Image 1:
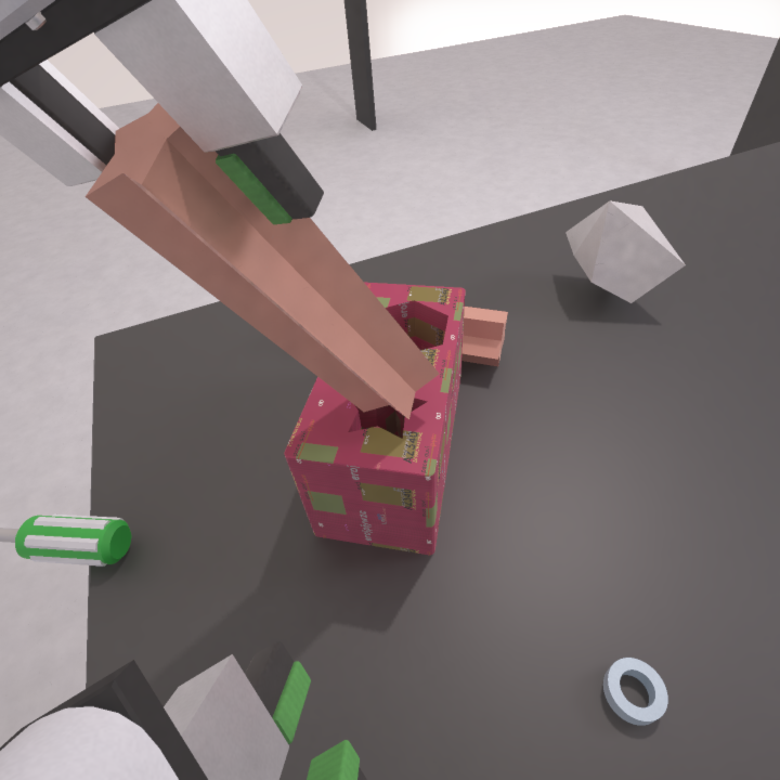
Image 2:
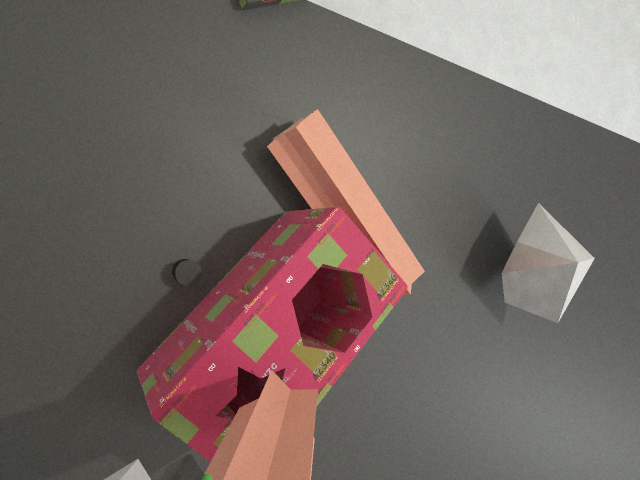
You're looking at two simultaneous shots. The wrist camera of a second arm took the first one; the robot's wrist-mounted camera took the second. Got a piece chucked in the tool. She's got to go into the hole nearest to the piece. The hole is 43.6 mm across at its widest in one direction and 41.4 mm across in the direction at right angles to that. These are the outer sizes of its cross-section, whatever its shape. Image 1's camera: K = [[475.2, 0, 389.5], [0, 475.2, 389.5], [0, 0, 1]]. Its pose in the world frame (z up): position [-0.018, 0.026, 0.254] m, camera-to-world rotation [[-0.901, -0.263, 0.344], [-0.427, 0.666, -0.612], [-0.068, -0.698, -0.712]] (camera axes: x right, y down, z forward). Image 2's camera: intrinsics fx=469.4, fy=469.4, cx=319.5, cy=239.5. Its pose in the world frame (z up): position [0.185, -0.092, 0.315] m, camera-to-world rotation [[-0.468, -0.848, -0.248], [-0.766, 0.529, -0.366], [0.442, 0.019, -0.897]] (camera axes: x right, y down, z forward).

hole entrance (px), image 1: [383, 407]
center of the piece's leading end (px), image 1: [397, 382]
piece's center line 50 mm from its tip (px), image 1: [343, 328]
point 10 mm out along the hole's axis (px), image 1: [381, 393]
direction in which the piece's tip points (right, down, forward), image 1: [0.45, 0.42, 0.79]
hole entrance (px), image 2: [257, 402]
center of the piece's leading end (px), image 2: [281, 411]
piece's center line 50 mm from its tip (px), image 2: [268, 458]
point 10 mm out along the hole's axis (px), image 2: [263, 408]
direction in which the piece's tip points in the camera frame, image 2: [0.03, -0.02, 1.00]
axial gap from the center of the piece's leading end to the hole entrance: 13.9 mm
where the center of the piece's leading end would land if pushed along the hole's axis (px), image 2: [272, 402]
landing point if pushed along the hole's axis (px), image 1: [398, 401]

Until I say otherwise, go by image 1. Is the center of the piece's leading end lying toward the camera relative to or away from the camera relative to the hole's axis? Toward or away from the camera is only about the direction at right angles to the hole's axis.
away

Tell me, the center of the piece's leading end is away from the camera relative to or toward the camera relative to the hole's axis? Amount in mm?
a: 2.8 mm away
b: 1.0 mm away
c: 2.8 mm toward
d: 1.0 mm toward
a

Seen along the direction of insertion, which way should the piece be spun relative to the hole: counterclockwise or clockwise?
It should be spun counterclockwise.

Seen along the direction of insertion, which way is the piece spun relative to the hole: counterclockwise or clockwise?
It's spun clockwise.

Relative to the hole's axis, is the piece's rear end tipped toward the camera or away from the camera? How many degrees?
toward, 14°

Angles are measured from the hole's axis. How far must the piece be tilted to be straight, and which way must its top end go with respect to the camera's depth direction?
14 degrees, top end away from the camera

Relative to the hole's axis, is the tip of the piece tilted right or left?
right

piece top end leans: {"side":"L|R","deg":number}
{"side":"L","deg":24}
